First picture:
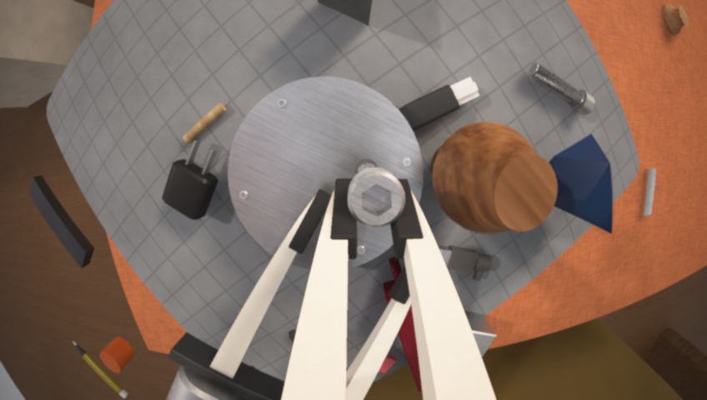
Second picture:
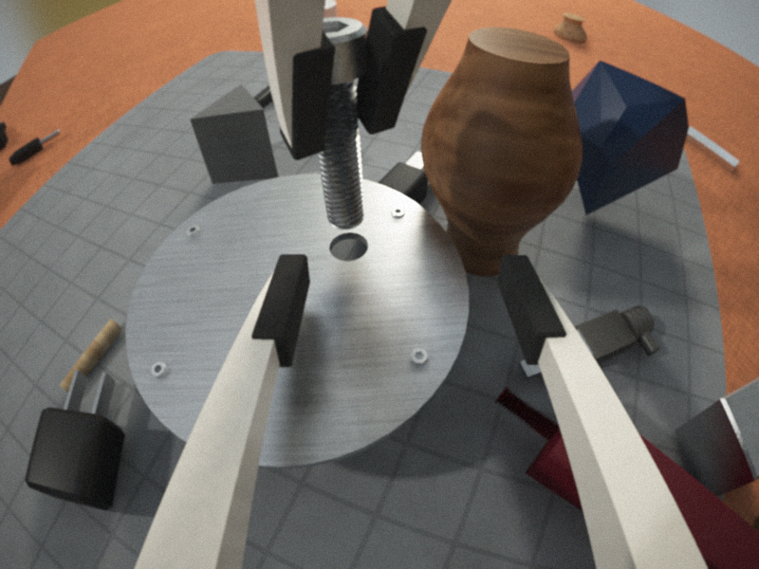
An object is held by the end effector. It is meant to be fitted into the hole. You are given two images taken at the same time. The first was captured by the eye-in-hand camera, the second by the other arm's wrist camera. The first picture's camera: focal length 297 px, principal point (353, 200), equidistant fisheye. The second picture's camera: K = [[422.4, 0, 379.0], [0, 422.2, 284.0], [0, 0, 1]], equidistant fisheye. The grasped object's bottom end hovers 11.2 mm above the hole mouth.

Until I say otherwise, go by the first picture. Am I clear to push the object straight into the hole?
Yes. It's lined up and straight, so guide it straight in.
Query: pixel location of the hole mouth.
(366, 170)
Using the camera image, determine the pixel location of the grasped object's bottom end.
(367, 174)
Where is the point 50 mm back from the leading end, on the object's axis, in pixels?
(376, 199)
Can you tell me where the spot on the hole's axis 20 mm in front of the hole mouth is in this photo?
(368, 176)
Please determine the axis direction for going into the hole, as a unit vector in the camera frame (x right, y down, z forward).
[0.00, -0.22, 0.98]
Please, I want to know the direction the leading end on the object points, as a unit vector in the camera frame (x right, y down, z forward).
[0.00, -0.22, 0.98]
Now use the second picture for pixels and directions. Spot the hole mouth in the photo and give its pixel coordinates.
(348, 246)
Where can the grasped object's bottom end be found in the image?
(345, 218)
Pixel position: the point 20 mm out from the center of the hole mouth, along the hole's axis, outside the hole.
(342, 192)
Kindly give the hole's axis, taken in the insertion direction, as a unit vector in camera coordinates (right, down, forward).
[0.02, 0.61, 0.79]
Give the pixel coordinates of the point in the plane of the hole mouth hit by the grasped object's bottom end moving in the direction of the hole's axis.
(349, 246)
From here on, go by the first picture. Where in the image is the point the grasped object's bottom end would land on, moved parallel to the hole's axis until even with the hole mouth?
(366, 170)
